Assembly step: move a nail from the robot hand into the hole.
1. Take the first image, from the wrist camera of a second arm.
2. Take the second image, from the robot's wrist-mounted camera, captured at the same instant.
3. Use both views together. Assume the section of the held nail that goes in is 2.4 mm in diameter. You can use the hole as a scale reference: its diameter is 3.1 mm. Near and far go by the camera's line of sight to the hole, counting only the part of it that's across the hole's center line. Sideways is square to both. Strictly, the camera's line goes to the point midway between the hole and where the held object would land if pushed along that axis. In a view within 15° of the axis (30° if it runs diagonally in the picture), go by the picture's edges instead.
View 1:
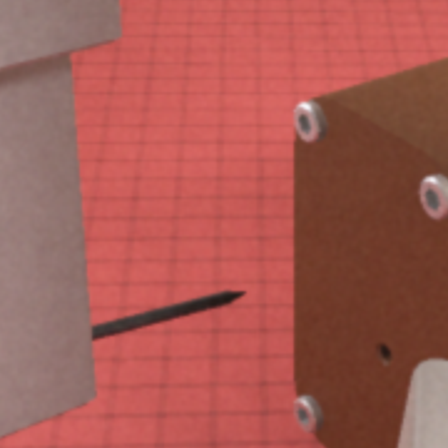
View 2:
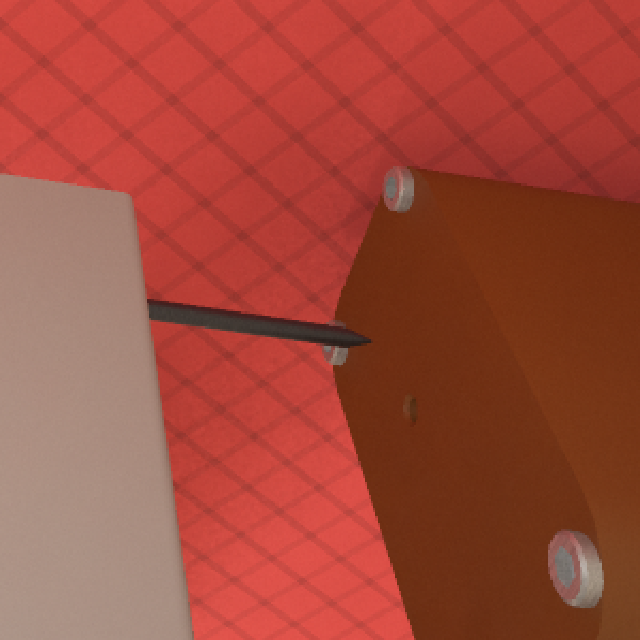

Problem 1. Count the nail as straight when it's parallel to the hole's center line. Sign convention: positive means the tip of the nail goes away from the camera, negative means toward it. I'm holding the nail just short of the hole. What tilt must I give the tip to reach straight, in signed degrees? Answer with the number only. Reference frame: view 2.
-5
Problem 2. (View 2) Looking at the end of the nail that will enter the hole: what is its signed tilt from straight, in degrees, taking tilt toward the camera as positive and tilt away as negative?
-5°
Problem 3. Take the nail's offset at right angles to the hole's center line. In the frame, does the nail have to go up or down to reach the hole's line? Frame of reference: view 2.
It has to go down in the frame.
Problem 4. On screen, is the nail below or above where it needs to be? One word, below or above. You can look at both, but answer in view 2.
above
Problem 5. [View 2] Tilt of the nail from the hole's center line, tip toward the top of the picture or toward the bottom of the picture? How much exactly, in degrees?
0 degrees
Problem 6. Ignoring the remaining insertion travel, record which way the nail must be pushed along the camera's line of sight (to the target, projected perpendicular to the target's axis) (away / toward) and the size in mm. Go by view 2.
Away, 18.8 mm
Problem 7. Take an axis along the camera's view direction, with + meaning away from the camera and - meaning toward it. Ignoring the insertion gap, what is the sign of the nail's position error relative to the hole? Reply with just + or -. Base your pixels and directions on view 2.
-
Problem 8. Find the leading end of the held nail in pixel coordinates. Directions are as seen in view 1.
(246, 292)
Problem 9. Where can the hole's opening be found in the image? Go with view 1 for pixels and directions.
(384, 354)
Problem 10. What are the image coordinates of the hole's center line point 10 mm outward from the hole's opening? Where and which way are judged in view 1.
(335, 375)
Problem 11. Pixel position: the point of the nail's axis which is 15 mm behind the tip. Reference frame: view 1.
(164, 314)
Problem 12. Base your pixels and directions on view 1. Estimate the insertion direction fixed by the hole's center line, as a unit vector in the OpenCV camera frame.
[0.75, -0.30, 0.59]
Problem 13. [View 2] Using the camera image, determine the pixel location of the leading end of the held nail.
(371, 341)
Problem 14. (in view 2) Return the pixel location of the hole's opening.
(410, 409)
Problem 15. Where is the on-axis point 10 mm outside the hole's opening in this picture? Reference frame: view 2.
(340, 399)
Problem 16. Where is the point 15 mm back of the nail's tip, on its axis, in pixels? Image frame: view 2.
(257, 325)
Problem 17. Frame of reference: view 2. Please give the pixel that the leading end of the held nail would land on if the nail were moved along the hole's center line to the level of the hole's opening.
(480, 357)
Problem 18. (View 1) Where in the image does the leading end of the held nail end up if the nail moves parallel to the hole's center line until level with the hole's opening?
(315, 266)
